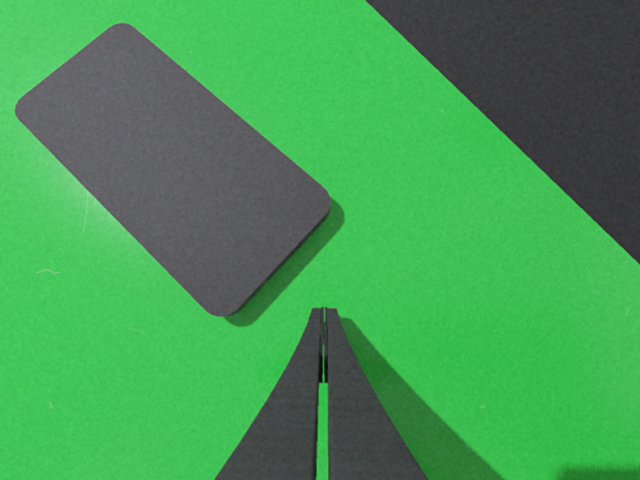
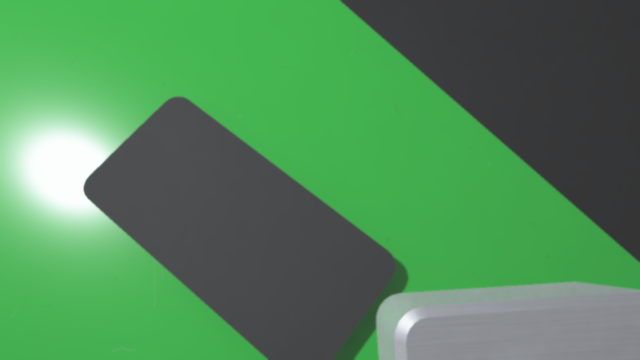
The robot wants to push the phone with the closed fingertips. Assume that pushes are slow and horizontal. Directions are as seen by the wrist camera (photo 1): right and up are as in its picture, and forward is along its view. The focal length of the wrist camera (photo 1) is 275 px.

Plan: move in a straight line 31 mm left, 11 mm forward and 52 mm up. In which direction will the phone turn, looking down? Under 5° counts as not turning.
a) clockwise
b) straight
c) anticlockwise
c

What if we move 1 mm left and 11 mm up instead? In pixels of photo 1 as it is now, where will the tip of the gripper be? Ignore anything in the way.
(322, 291)

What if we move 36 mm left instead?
(238, 318)

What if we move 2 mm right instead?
(329, 318)

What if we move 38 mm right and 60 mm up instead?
(412, 177)

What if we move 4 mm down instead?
(324, 327)
